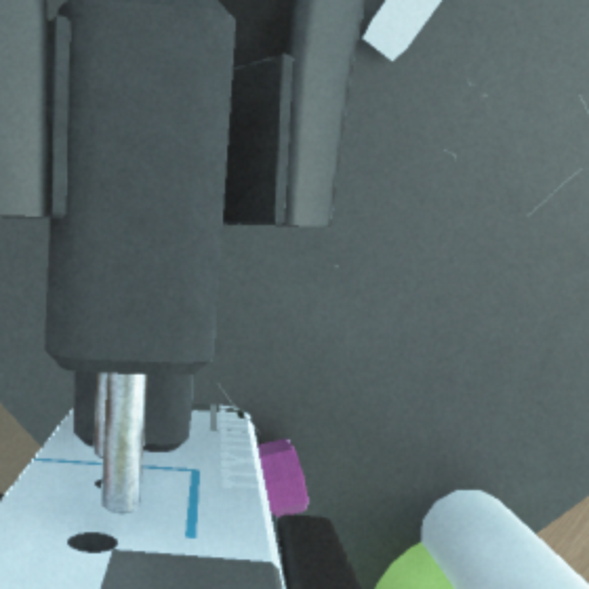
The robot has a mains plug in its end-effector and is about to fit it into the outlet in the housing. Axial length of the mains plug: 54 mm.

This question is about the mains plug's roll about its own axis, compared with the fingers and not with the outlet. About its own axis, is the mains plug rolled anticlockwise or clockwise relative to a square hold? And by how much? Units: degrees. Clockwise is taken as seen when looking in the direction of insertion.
Clockwise, 23.0 degrees

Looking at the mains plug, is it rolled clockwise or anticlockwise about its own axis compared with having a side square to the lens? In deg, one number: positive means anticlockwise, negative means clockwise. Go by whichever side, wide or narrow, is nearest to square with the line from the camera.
5.0

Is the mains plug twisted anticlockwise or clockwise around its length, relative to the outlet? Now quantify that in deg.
Anticlockwise, 11.3 degrees

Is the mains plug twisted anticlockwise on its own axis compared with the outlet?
Yes

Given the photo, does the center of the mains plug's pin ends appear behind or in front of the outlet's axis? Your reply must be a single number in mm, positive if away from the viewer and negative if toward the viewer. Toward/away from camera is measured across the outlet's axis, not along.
2.9

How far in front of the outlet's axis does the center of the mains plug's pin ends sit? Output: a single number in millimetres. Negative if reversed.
-2.9
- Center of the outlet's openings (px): (105, 510)
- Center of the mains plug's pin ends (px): (114, 479)
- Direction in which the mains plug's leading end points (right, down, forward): [-0.05, 0.99, 0.11]
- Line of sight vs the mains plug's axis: 71.2 degrees
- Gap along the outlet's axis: 2.8 mm
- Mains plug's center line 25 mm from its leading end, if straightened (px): (121, 275)
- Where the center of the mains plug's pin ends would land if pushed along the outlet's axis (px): (113, 501)
